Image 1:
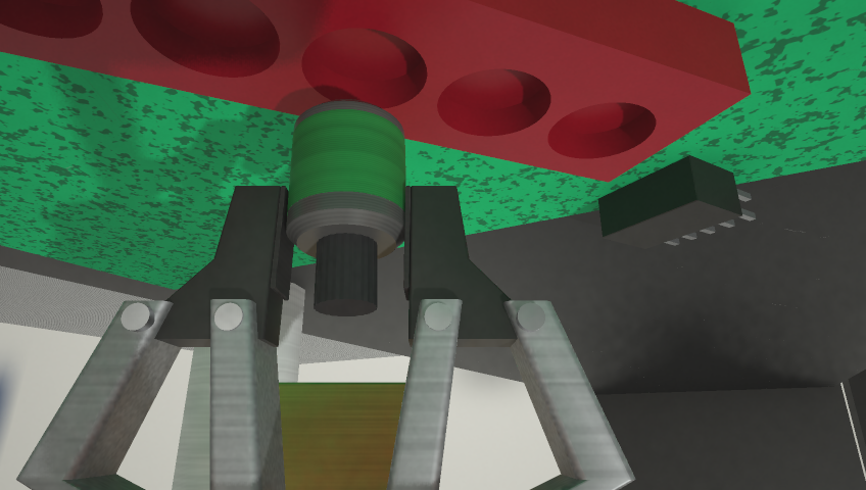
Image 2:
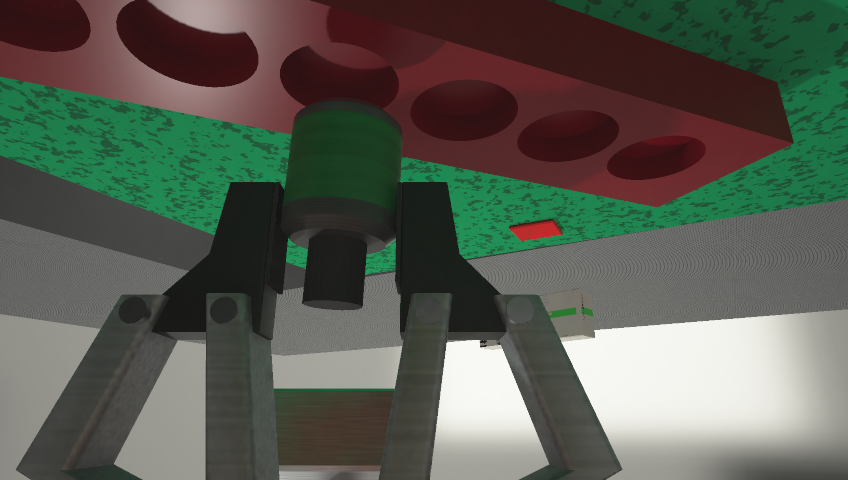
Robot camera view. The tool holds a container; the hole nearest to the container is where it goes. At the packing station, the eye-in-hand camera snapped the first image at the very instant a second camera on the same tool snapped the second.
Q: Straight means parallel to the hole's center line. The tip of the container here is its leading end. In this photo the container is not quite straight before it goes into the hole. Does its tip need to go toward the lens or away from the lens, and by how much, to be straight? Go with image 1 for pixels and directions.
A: Toward the lens, 3°

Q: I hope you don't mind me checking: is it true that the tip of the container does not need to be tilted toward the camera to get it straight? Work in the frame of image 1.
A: No

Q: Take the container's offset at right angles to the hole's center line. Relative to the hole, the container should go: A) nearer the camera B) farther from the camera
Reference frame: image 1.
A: A

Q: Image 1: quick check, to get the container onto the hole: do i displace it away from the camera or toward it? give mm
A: toward the camera, 3.1 mm

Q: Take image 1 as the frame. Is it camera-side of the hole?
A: No.

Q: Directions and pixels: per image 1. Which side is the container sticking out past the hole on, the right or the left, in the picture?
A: left

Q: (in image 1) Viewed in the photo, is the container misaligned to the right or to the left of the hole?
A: Left

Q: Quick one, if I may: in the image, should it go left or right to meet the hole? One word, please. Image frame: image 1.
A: right

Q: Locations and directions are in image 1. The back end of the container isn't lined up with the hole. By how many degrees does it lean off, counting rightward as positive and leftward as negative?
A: +2°

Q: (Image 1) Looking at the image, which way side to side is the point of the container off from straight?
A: Left
